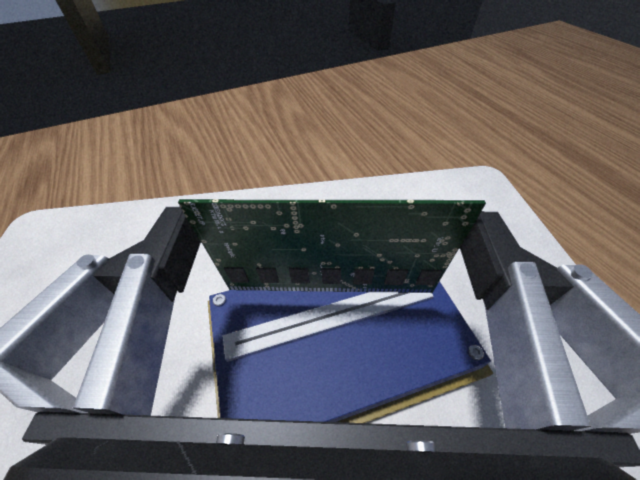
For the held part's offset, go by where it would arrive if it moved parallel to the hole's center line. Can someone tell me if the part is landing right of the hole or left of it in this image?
It's landing left of it.
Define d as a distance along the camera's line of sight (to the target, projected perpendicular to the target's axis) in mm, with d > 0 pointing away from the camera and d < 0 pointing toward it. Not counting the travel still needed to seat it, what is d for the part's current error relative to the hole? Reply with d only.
6
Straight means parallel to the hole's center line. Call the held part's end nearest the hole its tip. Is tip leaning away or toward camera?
away
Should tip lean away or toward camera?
toward
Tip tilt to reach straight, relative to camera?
2.1° toward the camera.
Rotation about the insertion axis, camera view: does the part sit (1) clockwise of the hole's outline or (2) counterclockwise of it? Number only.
1
